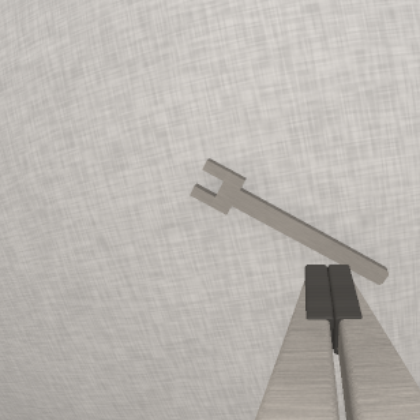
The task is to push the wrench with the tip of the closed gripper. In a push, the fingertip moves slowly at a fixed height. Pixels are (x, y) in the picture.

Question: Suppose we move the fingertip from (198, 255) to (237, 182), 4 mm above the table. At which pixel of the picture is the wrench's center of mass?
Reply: (287, 224)

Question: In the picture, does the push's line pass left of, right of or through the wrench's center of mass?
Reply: Left of it

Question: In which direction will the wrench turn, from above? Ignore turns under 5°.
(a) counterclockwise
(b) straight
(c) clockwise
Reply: c
